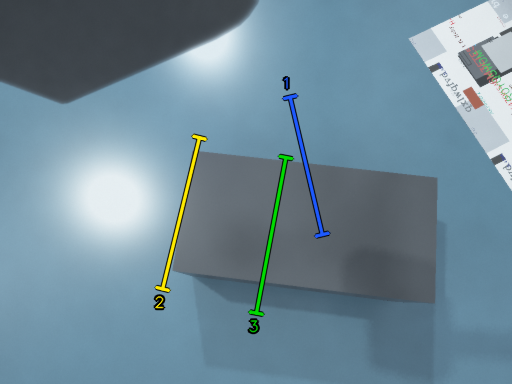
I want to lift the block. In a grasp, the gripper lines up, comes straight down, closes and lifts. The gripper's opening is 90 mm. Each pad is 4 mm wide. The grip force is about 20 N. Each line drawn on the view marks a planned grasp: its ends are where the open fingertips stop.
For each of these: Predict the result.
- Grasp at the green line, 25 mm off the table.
It's held firmly, and lifts cleanly.
